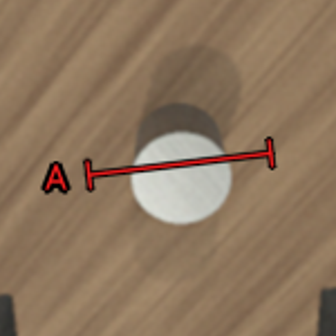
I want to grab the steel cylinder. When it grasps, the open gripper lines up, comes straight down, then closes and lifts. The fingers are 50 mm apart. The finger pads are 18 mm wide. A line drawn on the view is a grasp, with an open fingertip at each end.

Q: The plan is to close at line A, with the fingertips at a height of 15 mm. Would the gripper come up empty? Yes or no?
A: No
